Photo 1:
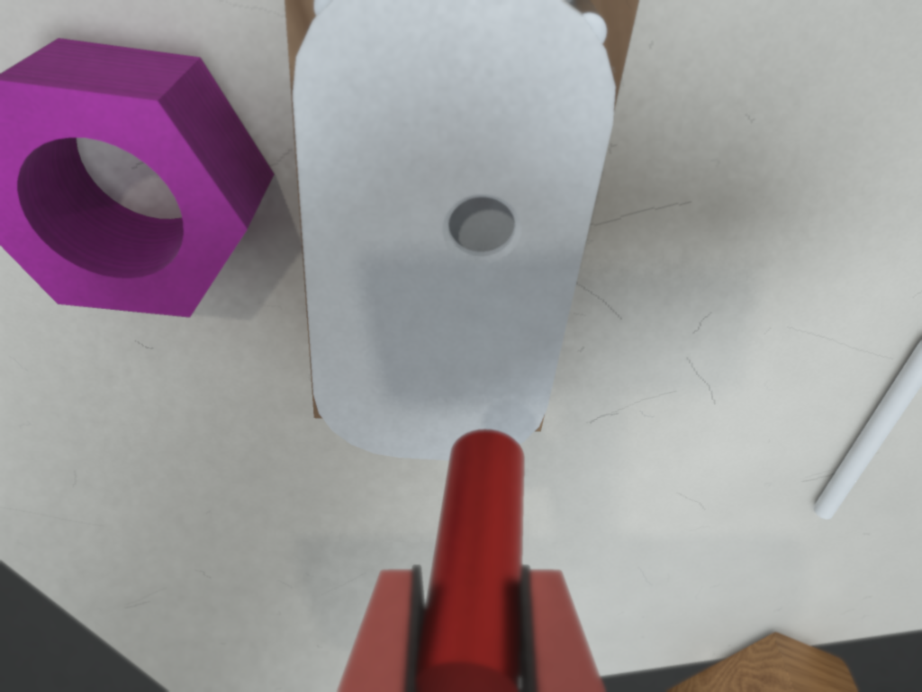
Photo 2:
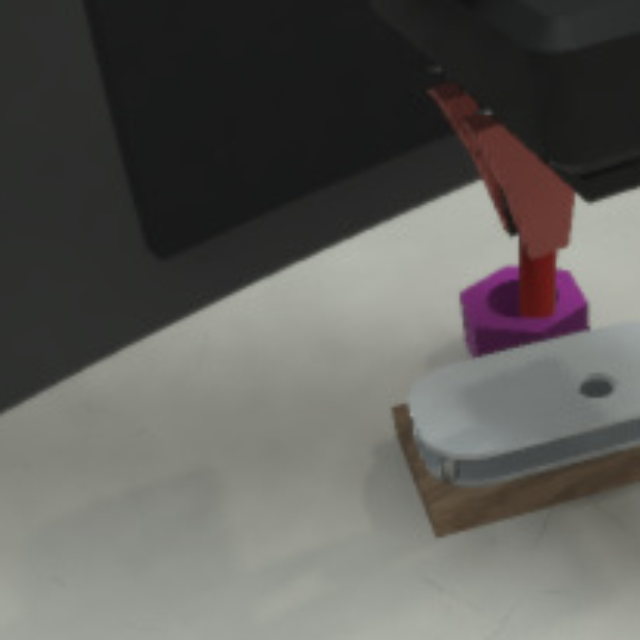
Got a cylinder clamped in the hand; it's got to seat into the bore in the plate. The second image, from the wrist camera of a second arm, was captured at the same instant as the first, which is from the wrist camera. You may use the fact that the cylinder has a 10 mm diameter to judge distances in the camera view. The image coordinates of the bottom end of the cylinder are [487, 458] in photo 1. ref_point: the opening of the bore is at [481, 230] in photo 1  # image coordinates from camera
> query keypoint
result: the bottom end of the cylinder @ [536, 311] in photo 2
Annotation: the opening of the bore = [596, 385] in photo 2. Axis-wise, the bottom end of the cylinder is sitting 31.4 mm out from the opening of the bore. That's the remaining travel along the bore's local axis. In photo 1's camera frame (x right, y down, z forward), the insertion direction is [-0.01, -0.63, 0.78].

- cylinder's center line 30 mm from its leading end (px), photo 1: [467, 666]
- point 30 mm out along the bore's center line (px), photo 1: [487, 355]
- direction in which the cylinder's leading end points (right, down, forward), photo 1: [0.08, -0.52, 0.85]
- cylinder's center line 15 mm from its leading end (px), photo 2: [537, 260]
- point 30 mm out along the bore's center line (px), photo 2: [592, 298]
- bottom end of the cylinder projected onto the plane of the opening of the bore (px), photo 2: [544, 402]
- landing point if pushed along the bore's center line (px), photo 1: [482, 317]

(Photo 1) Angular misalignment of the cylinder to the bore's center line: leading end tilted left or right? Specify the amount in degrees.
right, 5°

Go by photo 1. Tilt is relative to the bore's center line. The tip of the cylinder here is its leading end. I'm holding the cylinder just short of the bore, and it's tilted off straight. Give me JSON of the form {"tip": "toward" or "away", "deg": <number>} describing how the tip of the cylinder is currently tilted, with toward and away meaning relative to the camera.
{"tip": "away", "deg": 8}

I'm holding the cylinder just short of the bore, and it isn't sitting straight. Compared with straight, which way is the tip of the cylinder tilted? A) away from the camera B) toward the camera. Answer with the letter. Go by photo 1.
A

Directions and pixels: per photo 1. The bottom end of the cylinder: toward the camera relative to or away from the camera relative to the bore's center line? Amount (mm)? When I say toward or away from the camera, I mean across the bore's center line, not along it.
away, 16.8 mm
